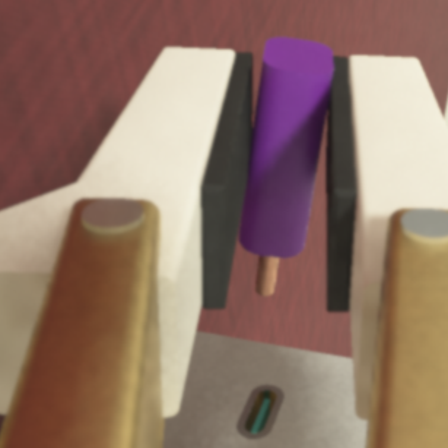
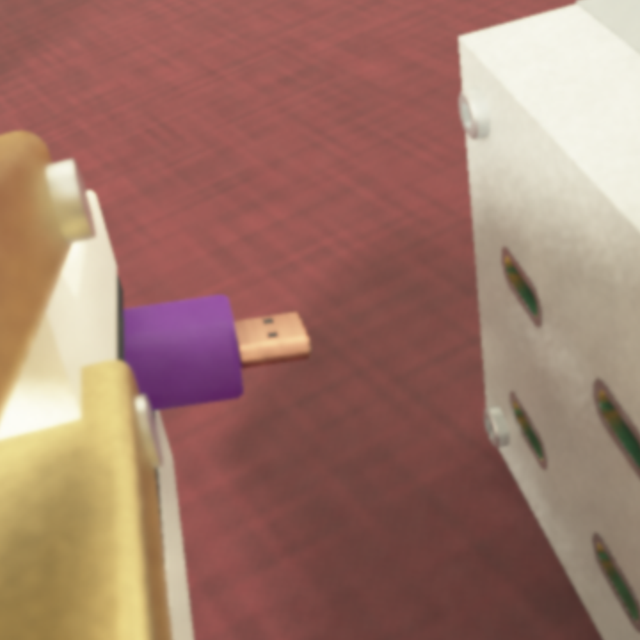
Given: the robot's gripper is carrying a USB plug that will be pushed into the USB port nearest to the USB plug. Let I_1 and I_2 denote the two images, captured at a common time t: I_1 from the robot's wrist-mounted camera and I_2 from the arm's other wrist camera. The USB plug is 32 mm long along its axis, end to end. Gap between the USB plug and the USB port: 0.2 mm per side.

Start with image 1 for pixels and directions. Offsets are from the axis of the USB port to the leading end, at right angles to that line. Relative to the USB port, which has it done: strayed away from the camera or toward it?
away
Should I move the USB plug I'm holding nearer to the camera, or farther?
I should move it nearer.
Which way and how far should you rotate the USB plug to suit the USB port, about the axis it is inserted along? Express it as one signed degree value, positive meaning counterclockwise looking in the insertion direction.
-13°
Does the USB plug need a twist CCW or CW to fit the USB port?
It needs a 13° twist CW.
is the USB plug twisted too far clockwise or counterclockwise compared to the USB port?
counterclockwise
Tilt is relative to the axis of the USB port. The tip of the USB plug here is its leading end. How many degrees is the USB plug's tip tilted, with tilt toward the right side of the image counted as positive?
-6°
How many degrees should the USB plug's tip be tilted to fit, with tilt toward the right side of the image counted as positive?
6°
